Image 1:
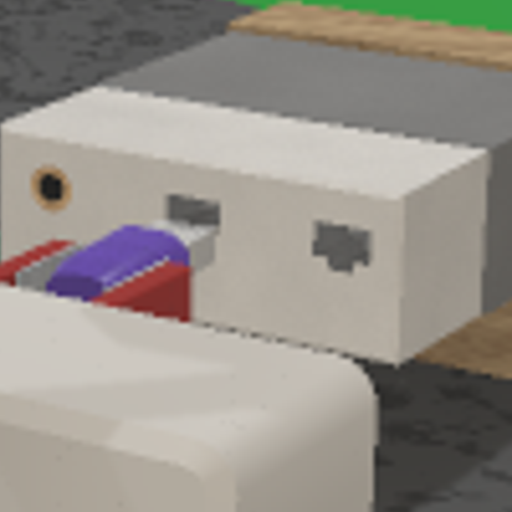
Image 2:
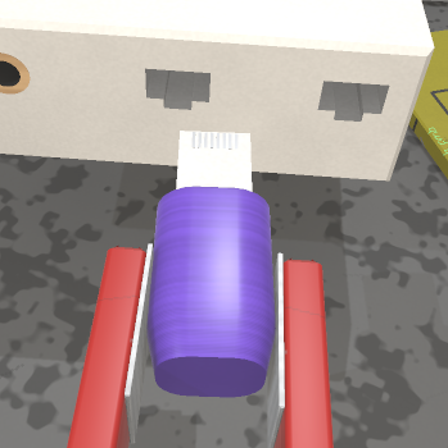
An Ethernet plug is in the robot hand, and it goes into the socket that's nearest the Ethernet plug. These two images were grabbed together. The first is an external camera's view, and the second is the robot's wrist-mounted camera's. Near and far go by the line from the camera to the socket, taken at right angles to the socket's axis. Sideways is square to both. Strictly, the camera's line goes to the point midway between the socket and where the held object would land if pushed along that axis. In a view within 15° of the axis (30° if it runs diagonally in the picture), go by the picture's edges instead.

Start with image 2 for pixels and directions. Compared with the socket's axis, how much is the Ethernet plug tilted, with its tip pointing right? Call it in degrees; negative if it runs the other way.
-3
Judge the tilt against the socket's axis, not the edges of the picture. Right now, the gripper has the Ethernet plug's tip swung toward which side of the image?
Left
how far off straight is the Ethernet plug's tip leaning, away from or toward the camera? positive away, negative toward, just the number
-2°
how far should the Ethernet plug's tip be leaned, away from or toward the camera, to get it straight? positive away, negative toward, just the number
+2°
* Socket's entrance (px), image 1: [192, 215]
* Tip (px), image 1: [187, 240]
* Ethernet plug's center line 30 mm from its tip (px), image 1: [111, 286]
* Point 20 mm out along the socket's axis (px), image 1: [139, 239]
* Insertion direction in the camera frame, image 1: [0.57, -0.22, 0.79]
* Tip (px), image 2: [214, 145]
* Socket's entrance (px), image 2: [177, 85]
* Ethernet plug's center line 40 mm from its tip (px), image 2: [210, 364]
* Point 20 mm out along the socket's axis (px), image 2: [166, 162]
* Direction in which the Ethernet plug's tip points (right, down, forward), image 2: [0.02, -0.75, 0.66]
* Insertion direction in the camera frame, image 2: [0.06, -0.73, 0.68]
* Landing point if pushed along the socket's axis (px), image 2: [219, 88]
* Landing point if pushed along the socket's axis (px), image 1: [226, 221]
